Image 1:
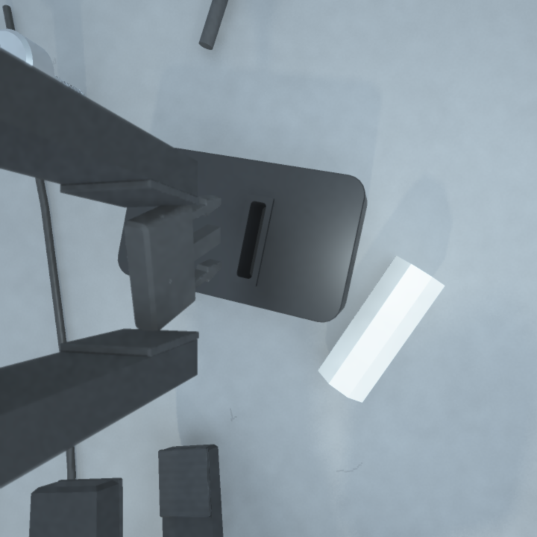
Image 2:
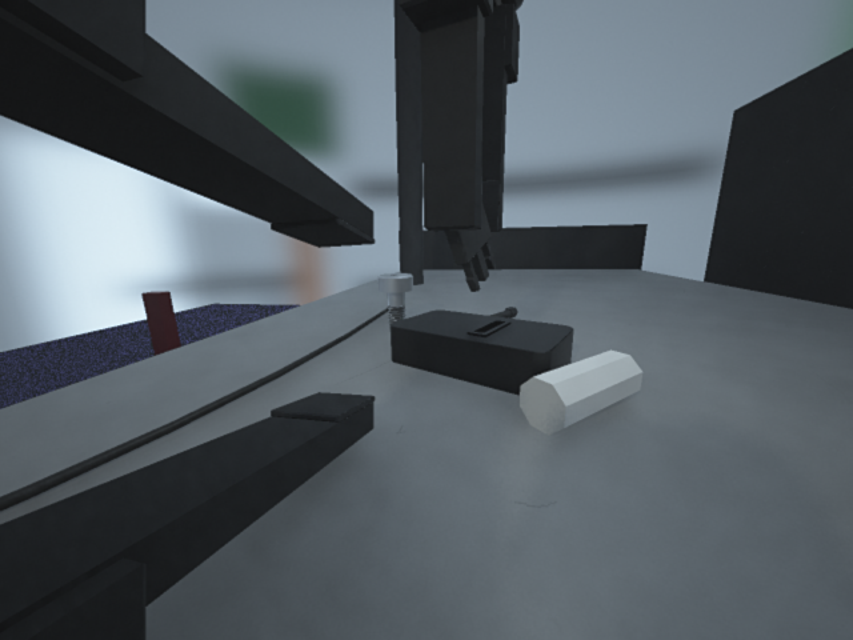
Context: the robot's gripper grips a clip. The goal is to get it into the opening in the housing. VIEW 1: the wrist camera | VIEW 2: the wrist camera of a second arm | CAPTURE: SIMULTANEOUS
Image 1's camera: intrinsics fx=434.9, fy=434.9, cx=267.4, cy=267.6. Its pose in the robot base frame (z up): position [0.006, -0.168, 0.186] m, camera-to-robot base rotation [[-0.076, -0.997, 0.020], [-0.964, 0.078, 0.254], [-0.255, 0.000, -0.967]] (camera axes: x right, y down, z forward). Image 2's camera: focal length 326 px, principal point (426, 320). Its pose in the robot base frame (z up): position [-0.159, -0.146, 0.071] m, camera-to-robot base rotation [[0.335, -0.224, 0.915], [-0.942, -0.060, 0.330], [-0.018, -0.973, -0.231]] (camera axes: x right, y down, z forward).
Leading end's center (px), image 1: (214, 233)
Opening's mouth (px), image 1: (251, 240)
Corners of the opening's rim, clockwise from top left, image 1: (251, 200), (266, 203), (251, 279), (236, 276)
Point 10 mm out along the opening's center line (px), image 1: (243, 238)
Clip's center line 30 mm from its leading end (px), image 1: (158, 269)
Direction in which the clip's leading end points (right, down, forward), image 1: [0.41, -0.40, 0.82]
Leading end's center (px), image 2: (483, 279)
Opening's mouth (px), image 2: (490, 326)
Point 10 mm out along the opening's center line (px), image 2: (490, 308)
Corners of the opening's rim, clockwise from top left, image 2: (472, 331), (496, 320), (506, 321), (483, 333)
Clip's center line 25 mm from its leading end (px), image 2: (470, 237)
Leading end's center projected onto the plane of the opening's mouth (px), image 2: (482, 325)
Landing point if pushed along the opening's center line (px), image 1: (240, 238)
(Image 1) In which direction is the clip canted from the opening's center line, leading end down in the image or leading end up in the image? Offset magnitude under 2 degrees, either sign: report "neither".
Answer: Up
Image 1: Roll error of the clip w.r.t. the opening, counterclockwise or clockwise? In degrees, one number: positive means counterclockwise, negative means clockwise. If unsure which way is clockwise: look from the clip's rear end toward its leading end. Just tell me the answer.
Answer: 0
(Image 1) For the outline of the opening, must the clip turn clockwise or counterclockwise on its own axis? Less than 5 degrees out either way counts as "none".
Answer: none
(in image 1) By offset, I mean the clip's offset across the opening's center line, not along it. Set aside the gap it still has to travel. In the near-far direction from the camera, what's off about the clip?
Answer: It's too far from the camera.
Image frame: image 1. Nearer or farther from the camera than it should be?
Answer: farther
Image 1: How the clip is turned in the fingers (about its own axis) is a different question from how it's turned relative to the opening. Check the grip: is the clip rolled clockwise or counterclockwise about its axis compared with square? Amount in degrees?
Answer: Clockwise, 14 degrees
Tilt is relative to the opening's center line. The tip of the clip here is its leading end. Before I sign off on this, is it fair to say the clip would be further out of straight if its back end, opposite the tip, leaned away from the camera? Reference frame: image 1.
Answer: Yes
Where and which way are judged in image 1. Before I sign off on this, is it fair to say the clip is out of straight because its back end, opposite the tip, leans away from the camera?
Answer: Yes
